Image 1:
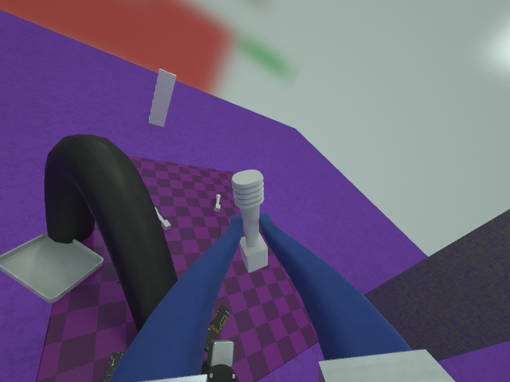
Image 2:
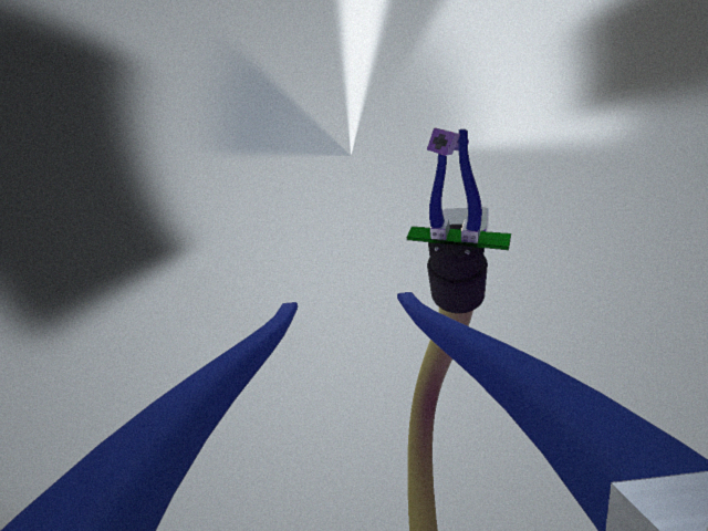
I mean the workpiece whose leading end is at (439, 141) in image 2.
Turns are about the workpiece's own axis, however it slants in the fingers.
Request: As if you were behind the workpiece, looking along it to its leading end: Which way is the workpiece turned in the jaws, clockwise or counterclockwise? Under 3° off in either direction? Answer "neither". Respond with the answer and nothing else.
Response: counterclockwise
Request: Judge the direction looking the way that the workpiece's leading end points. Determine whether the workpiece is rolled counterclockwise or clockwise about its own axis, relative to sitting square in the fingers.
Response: counterclockwise
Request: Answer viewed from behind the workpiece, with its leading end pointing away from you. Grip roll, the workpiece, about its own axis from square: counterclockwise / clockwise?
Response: counterclockwise
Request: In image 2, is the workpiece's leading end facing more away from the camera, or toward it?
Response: toward
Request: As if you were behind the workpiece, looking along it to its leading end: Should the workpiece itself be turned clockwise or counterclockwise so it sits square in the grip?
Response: clockwise
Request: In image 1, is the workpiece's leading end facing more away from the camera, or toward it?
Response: away
